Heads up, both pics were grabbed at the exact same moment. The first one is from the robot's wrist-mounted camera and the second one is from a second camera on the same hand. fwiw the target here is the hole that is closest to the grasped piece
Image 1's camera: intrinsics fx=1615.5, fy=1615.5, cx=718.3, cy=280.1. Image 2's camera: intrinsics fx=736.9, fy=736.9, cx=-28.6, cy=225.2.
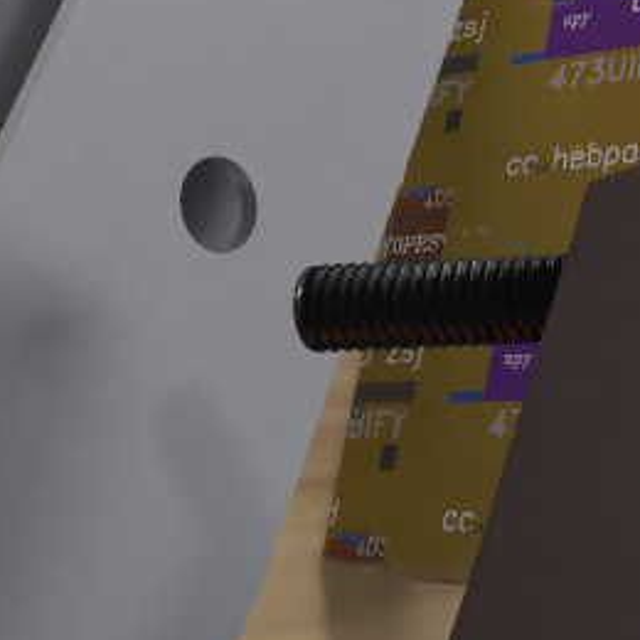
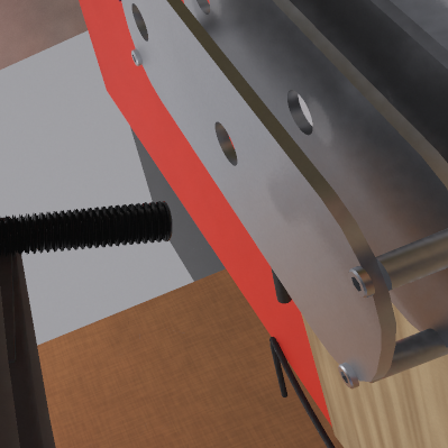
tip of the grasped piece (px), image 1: (312, 309)
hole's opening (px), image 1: (219, 204)
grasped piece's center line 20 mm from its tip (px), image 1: (524, 299)
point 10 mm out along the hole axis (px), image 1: (291, 197)
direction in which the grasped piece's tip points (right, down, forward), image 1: [-0.97, 0.04, 0.22]
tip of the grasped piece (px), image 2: (166, 221)
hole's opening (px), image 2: (225, 143)
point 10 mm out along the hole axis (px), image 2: (178, 164)
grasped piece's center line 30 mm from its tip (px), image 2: (8, 235)
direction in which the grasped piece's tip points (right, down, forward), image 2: [1.00, -0.09, 0.02]
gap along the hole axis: 18 mm
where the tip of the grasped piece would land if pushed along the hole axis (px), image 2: (255, 184)
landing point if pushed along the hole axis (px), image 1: (179, 316)
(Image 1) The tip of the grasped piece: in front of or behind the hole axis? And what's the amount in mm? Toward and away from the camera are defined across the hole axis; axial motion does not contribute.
in front, 6 mm
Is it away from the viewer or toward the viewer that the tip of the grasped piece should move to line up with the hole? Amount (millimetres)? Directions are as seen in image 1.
away, 6 mm
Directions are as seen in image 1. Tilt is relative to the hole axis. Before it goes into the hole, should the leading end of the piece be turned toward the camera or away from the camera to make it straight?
away
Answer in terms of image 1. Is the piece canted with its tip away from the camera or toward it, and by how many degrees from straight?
Tip toward the camera, 19.2°
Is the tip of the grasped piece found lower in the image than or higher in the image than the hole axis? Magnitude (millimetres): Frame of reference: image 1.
lower, 10 mm
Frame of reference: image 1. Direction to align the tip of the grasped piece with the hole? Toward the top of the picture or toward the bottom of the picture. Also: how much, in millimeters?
up, 10 mm
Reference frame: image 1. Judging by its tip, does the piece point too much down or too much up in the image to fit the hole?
up
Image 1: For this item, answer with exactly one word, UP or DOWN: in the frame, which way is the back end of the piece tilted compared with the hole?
DOWN
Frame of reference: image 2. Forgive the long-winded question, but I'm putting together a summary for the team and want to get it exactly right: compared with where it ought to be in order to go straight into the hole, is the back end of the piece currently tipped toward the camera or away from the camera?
Toward
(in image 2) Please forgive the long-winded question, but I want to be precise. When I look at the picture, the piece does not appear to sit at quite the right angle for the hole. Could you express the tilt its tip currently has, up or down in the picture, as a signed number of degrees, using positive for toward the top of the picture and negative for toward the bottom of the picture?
-17.4°
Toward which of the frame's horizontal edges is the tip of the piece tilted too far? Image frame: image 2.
Toward the bottom edge
